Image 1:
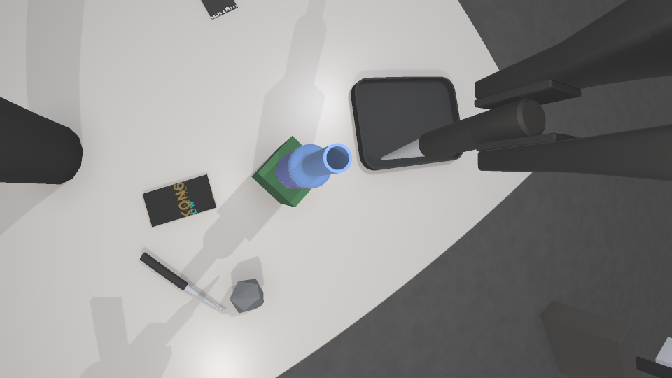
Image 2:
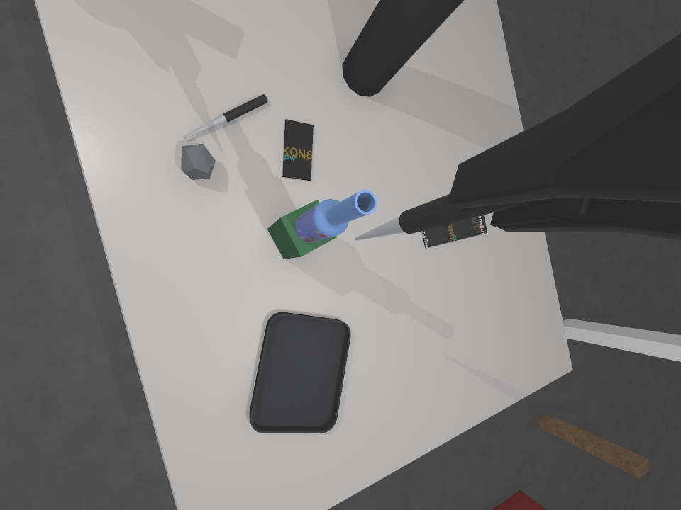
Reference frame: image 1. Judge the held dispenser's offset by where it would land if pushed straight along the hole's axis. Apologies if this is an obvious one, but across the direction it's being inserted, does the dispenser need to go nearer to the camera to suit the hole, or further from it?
nearer
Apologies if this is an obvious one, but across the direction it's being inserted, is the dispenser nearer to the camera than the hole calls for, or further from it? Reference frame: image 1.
further
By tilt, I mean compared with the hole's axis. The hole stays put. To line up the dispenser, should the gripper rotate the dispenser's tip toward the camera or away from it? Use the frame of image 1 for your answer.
Rotate the tip 3° toward the camera.
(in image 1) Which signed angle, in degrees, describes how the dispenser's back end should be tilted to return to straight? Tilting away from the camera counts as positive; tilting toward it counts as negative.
+3°
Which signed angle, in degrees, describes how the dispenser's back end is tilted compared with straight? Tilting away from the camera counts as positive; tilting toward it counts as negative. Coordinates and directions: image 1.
-3°
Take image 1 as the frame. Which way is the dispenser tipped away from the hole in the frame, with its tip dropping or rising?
dropping
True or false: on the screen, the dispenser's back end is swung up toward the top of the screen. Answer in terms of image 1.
True
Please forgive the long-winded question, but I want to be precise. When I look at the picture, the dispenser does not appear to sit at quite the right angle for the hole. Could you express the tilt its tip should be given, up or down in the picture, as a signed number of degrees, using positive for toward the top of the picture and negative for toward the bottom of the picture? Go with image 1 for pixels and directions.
+2°
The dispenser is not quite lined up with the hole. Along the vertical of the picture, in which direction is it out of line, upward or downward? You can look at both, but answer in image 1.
Downward
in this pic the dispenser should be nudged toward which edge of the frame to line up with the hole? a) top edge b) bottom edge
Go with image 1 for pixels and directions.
a
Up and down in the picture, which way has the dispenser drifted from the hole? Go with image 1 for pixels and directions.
Down
